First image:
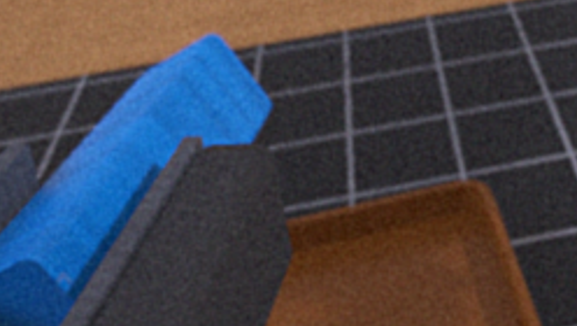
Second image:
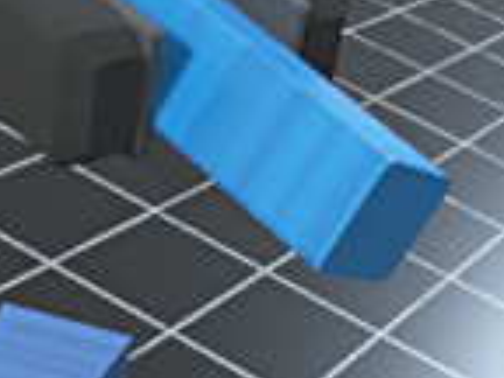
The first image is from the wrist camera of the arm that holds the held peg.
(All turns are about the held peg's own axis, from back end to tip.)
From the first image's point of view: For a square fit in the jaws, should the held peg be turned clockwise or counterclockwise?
Clockwise
